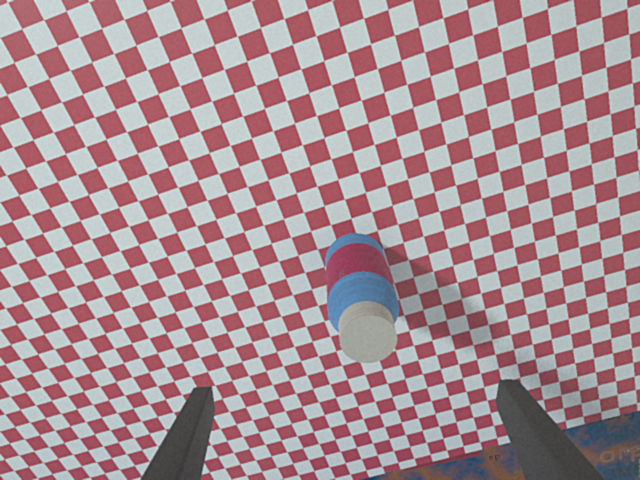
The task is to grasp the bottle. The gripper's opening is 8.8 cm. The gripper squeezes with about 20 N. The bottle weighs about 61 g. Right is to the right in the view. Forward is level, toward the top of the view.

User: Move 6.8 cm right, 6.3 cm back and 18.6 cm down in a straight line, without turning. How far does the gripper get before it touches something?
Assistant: About 11.6 cm
